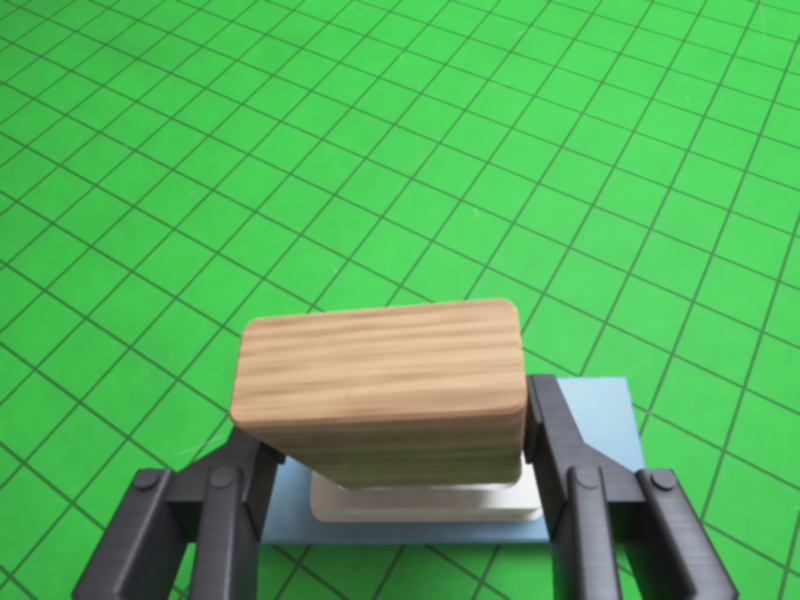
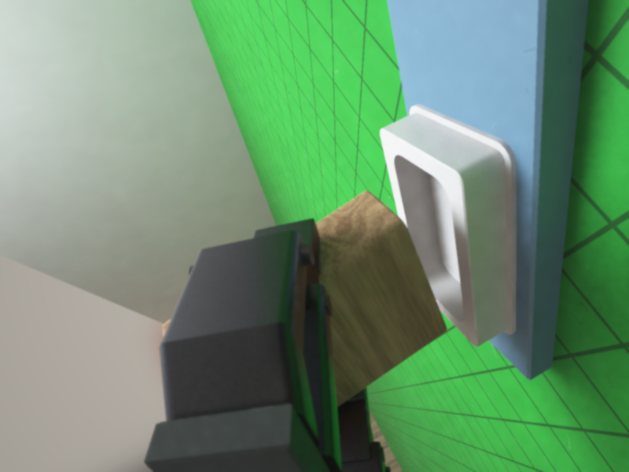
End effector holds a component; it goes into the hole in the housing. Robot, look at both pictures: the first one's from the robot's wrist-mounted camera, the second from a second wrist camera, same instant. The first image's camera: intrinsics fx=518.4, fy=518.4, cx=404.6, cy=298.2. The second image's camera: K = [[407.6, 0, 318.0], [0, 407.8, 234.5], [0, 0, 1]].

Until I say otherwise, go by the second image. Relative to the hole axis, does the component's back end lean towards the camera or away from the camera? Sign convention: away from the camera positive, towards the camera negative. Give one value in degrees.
6

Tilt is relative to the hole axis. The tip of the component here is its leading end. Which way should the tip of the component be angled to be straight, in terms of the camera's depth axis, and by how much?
Away from the camera, 6°

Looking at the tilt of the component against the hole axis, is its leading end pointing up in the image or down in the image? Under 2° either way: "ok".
Up

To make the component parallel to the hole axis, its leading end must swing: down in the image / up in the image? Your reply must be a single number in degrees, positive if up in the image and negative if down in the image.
-5

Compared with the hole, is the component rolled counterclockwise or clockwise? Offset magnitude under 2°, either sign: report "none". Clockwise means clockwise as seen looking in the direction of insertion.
none

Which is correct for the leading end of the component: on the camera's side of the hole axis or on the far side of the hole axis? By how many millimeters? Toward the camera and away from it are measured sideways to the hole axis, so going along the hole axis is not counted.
3 mm to the camera's side
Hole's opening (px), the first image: [425, 443]
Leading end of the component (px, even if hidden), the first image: [425, 447]
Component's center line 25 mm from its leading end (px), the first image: [412, 426]
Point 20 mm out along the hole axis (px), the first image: [424, 426]
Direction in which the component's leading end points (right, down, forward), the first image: [0.17, 0.48, 0.86]
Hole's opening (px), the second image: [430, 244]
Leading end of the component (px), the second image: [410, 264]
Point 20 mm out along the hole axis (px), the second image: [378, 272]
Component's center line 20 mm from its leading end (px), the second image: [358, 299]
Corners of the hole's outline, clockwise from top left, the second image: [390, 148], [448, 185], [465, 329], [418, 281]
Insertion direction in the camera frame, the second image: [0.88, -0.46, 0.13]
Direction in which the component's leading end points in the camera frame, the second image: [0.83, -0.55, 0.05]
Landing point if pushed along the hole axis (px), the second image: [437, 249]
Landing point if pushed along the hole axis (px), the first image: [425, 455]
